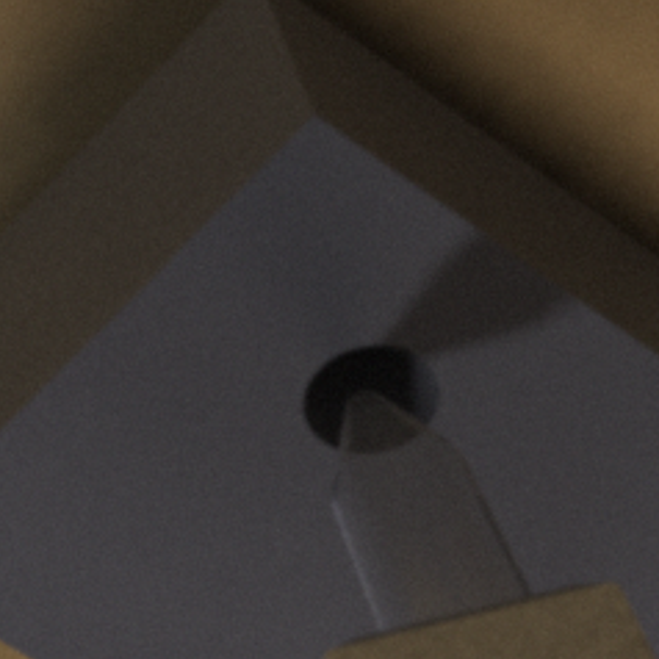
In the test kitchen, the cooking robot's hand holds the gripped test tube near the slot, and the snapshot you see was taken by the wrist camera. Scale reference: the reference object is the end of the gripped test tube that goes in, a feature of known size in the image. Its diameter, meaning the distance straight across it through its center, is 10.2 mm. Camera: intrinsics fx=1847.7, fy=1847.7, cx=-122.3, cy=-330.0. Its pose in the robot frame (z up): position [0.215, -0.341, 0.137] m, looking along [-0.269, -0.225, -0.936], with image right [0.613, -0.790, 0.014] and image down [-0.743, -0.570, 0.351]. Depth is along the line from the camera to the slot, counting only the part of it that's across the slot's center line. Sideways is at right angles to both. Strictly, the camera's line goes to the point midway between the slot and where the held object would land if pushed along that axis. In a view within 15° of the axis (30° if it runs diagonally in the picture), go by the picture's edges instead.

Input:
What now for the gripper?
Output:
Tilt the gripped test tube's rear end 3° to the left, pivoting on its tip. Move the gripped test tube 0.7 mm to the right and 2.7 mm further from the camera. Then guide it straight in.
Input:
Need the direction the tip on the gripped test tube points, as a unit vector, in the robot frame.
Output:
[-0.06, 0.00, -1.00]
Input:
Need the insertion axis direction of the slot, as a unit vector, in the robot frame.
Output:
[0.00, 0.00, -1.00]
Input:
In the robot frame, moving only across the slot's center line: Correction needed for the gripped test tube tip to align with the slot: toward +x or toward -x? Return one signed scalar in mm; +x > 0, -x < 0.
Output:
-0.8
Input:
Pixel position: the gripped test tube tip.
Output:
(363,403)
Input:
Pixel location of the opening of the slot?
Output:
(371,400)
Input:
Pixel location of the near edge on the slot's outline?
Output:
(352,348)
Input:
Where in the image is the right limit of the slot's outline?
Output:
(437,380)
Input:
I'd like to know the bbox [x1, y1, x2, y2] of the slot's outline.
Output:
[303, 345, 439, 454]
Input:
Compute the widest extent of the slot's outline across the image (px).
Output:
138
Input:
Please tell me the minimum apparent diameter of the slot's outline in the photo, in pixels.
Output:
107
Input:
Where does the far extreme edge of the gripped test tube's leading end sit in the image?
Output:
(367,415)
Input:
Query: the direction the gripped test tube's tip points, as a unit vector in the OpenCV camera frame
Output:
[-0.05, -0.30, 0.95]
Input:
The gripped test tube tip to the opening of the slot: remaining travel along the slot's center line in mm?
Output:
2.8 mm
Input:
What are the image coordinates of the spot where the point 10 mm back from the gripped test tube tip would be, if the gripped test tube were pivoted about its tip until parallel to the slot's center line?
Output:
(399,503)
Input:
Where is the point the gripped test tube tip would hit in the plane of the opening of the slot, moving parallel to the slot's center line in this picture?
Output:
(353,377)
